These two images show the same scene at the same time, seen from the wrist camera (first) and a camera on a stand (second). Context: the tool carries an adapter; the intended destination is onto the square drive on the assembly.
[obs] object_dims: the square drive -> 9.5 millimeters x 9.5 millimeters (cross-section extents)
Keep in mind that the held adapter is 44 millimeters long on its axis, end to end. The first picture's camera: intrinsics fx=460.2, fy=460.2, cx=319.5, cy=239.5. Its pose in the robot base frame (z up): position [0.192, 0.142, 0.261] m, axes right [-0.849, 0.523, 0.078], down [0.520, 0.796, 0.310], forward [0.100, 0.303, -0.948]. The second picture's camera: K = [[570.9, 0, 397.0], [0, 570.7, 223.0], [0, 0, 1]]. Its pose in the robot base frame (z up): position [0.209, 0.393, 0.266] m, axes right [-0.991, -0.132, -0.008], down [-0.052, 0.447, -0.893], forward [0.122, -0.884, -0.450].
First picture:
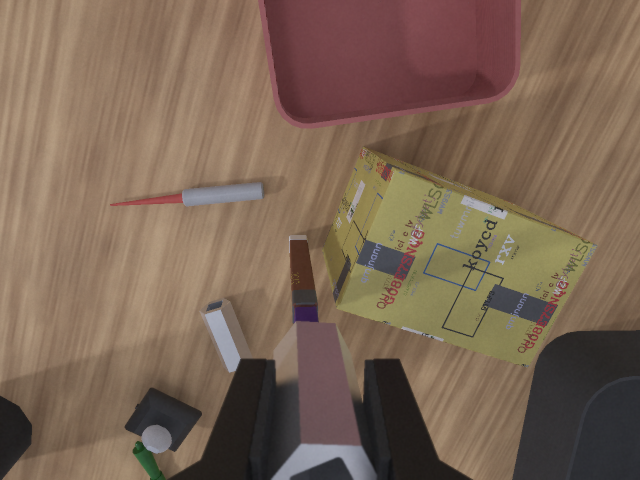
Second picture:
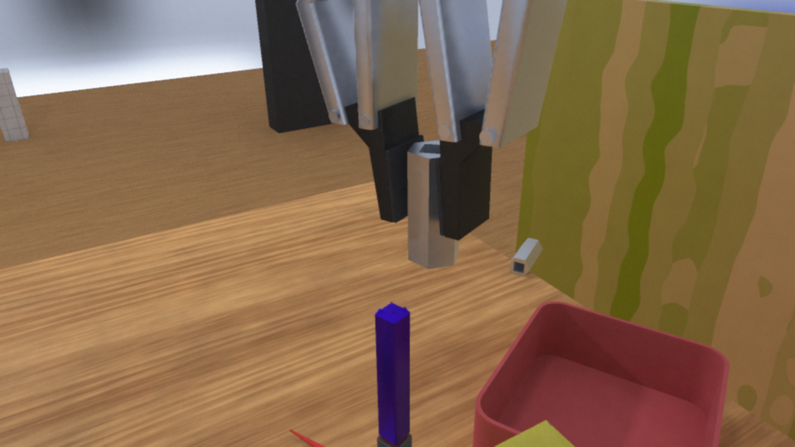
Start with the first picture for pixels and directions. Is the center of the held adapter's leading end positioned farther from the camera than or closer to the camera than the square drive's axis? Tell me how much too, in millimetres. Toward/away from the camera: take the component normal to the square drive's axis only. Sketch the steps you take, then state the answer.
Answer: The first picture: leading end at [312, 351], square drive at [315, 413]
The second picture: leading end at [433, 256], square drive at [392, 308]
Let g be the gap along the axis, d the offset away from the first picture's camera, and s the offset to the right in the first picture
s ≈ 1.0 mm
In the first picture it looks -15.1 mm out along the axis: 0.63 g + 0.78 d = -15.1
In the second picture it looks 19.6 mm out along the axis: 0.82 g - 0.47 d - 0.33 s = 19.6
Solving: g = 9.0 mm, d = -26.7 mm
=> closer, 26.7 mm
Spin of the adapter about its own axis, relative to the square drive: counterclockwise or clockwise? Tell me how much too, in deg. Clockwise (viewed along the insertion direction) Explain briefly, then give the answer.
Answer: Across its leading end, its midline runs from [282, 364] to [343, 338]
Matched to the square drive, that would run from [278, 352] to [346, 350]
So it's rolled about 24° counterclockwise
=> counterclockwise, 24 degrees
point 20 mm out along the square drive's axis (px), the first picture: [320, 464]
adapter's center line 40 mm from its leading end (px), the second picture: [435, 158]
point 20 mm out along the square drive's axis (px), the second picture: [391, 260]
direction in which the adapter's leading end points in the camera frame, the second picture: [0.01, 0.90, 0.44]
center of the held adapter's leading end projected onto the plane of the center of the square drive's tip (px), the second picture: [433, 276]
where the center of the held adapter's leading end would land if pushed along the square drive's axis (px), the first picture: [310, 334]
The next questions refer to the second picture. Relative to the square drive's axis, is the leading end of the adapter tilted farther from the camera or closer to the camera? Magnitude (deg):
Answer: closer, 1 degree
